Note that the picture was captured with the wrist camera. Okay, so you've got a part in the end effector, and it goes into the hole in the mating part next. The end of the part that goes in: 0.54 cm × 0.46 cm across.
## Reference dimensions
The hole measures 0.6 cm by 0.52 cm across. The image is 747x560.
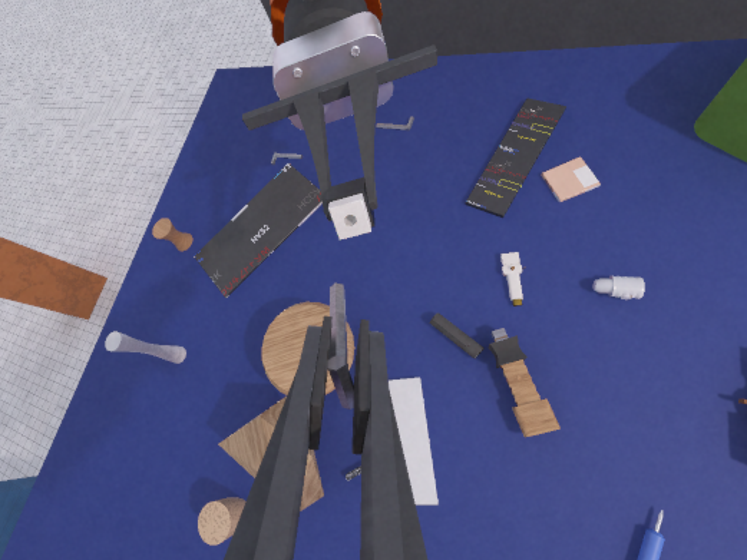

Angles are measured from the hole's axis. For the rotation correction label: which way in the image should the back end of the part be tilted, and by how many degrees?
Left, 4°
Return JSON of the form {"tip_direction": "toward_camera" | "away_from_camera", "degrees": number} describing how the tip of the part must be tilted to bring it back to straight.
{"tip_direction": "toward_camera", "degrees": 2}
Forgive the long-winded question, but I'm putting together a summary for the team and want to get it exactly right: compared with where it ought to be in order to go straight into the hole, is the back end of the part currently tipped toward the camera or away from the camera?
Toward
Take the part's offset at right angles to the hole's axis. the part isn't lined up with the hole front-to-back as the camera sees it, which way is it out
back, away from the camera
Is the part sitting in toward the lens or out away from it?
out
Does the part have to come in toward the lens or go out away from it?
in
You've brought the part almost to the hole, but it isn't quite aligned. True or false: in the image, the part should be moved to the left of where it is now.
False
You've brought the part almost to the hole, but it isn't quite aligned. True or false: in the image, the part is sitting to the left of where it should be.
True
